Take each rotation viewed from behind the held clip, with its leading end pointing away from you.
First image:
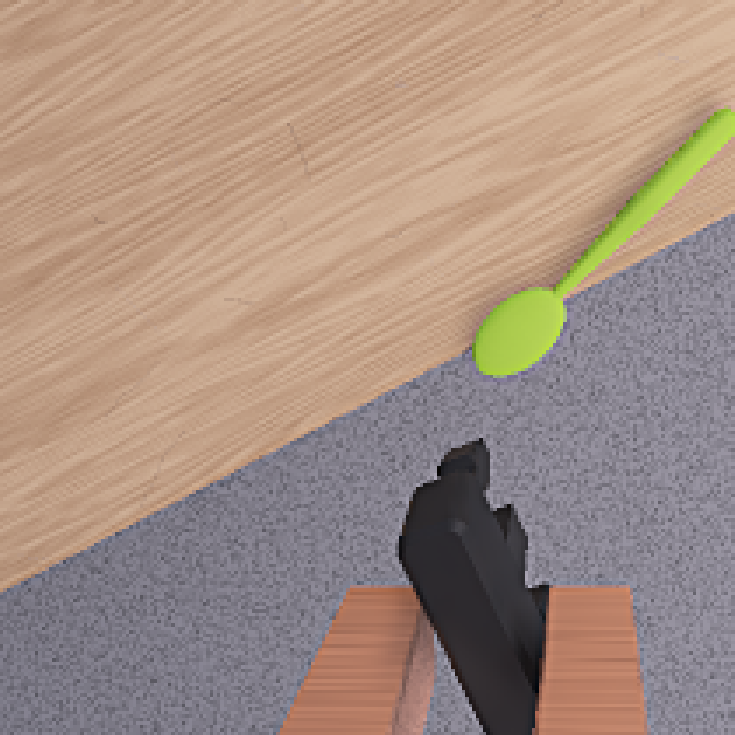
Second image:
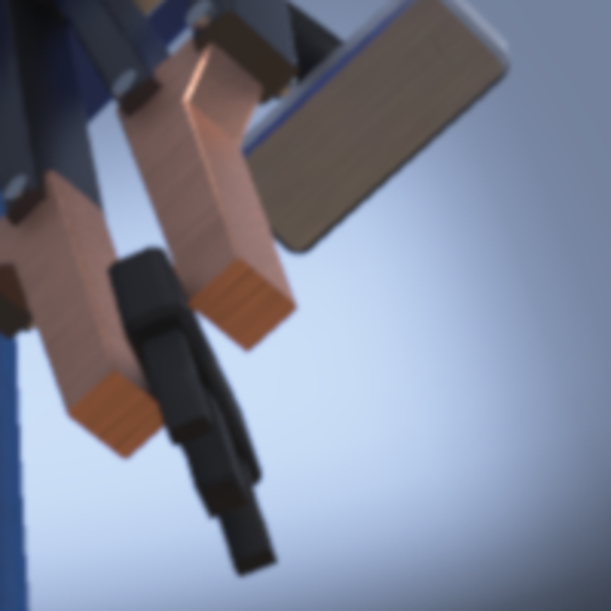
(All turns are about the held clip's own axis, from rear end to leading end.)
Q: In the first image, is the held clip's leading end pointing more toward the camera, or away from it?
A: Away
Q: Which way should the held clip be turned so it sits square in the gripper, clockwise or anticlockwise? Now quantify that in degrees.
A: Clockwise, 22°
